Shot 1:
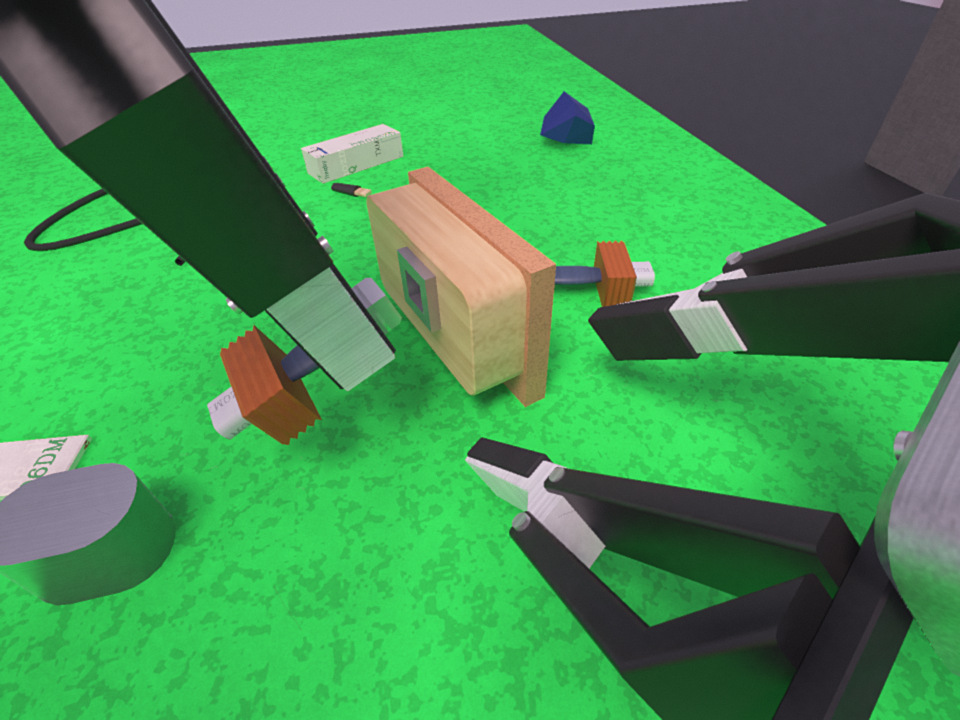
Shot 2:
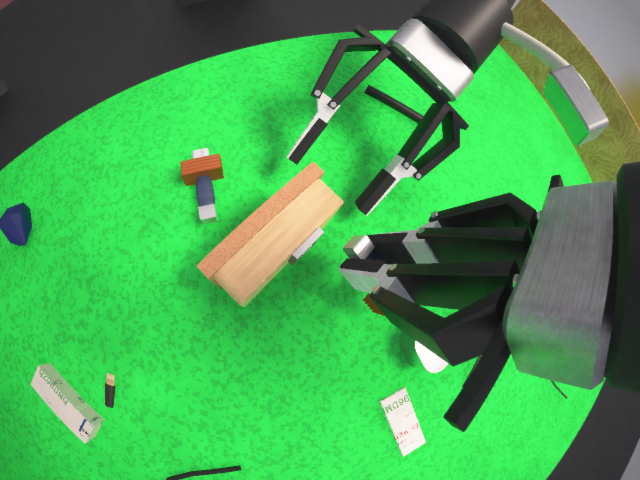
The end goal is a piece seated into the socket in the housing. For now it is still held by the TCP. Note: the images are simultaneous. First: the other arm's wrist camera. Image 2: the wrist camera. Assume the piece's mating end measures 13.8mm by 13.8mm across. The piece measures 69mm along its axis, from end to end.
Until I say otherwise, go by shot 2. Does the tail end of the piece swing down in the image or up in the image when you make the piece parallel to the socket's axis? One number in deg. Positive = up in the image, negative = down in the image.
6
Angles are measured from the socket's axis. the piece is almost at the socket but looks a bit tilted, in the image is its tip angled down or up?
its tip is angled up.
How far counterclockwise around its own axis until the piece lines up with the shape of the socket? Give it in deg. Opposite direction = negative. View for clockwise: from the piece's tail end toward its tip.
0
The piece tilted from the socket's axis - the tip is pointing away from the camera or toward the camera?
Toward
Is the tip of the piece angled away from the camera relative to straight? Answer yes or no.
no
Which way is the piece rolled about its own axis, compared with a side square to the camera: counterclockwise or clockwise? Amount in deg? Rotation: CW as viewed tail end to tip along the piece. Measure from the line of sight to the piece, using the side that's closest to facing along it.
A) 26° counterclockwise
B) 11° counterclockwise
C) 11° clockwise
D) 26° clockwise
D
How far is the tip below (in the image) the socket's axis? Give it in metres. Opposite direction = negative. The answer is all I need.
-0.025
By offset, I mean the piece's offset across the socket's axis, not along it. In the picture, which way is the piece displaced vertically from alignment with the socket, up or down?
Up
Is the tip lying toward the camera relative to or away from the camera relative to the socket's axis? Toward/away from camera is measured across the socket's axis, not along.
Toward
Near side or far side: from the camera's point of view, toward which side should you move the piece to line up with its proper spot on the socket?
Far side
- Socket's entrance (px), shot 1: (414, 291)
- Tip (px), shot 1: (386, 297)
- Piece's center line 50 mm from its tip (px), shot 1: (267, 385)
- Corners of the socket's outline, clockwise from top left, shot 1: (404, 268), (419, 285), (423, 313), (409, 296)
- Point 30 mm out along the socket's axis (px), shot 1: (344, 316)
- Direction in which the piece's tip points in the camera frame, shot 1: [0.79, -0.61, 0.10]
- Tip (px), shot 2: (353, 241)
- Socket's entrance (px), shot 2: (307, 249)
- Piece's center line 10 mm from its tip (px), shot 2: (361, 252)
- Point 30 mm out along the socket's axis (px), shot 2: (338, 279)
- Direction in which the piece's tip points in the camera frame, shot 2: [-0.61, -0.73, -0.32]
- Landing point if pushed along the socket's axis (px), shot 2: (333, 222)
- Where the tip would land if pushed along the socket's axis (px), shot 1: (433, 281)
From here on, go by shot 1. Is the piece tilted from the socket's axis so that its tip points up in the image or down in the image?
Up
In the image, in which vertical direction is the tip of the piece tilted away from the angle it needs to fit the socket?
Up
